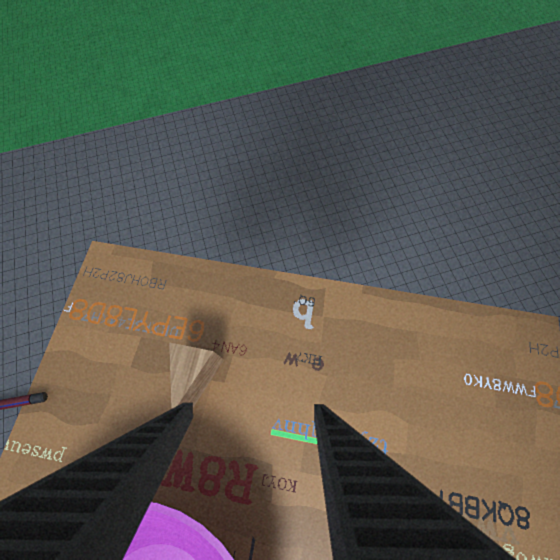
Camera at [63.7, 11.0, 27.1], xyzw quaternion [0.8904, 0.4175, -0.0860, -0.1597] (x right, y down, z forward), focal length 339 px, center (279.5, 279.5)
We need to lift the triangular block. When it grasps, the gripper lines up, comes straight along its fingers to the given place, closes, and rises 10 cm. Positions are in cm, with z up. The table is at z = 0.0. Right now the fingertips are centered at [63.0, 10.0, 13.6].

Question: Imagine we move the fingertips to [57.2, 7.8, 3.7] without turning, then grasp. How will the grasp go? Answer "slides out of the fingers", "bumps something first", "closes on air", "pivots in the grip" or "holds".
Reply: holds

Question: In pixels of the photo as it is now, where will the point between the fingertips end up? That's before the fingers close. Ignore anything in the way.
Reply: [189, 362]

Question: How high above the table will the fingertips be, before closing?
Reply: 3.7 cm
